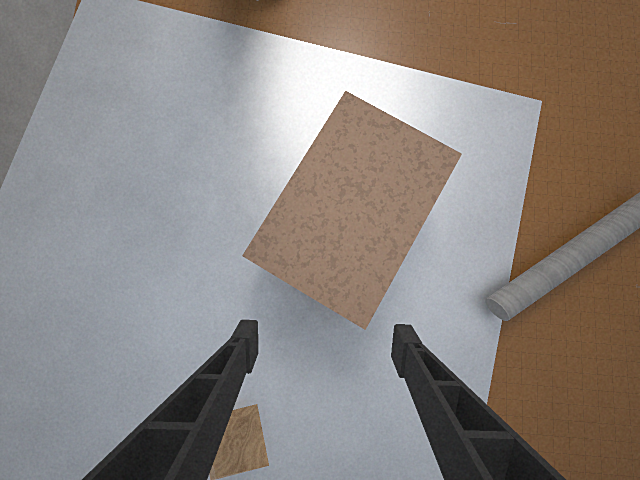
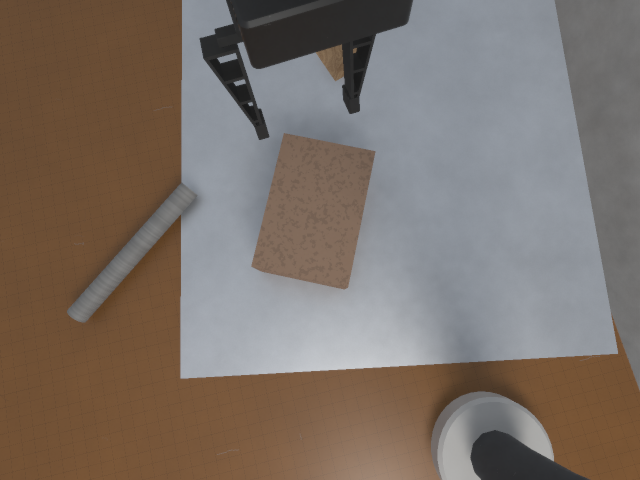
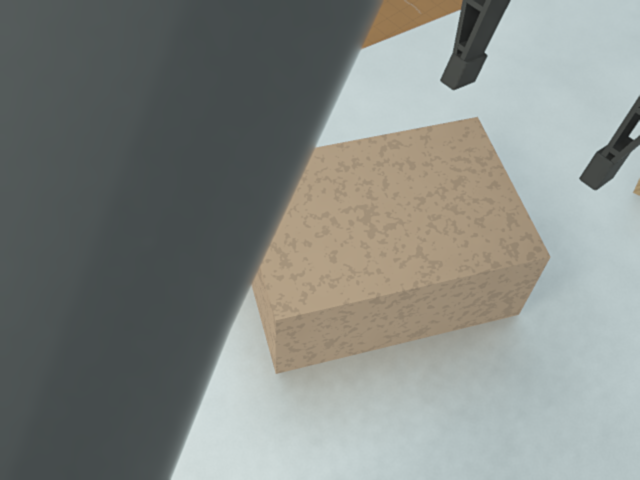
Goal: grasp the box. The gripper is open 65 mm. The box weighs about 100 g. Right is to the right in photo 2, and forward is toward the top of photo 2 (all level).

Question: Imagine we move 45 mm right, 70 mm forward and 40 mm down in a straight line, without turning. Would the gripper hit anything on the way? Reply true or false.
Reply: false
